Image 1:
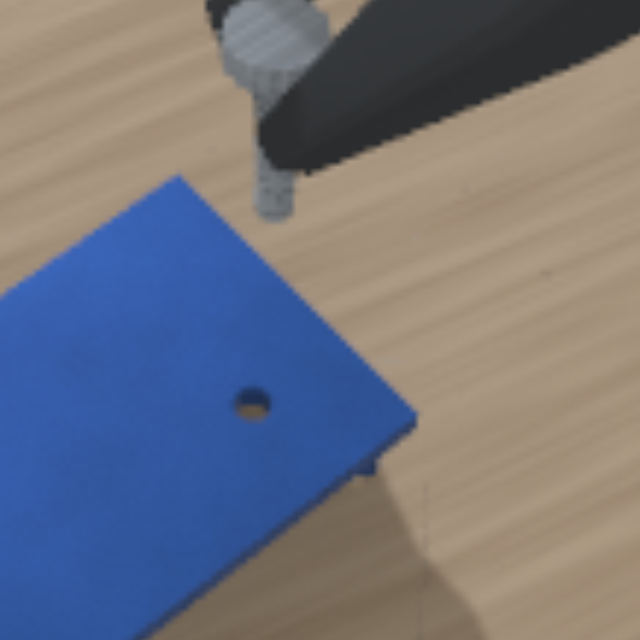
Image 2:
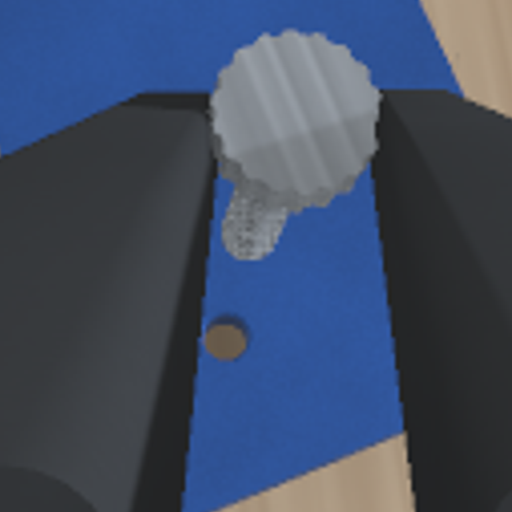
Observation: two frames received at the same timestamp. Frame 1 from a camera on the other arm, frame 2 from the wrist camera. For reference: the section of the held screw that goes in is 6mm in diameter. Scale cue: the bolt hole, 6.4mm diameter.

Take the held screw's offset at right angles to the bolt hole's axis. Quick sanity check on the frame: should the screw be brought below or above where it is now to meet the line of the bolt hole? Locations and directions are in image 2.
Above
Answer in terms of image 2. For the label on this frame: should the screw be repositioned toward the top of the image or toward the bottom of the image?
Top
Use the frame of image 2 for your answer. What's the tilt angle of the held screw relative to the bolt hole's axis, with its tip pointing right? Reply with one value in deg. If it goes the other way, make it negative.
-3
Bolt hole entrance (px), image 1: (252, 404)
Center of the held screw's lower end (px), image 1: (274, 208)
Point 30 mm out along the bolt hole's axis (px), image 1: (256, 318)
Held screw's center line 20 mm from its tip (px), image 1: (275, 119)
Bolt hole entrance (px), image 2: (225, 336)
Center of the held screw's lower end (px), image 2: (248, 234)
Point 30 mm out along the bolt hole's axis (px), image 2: (234, 285)
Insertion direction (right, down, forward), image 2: [-0.09, 0.34, 0.94]
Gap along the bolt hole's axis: 60.7 mm
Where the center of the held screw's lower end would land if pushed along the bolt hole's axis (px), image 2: (226, 352)
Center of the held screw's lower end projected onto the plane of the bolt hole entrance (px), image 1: (264, 400)
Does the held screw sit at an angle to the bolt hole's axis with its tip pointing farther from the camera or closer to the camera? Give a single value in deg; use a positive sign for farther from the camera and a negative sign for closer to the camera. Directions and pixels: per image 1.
-3
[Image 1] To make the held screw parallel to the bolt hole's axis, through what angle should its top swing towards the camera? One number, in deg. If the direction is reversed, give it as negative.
3
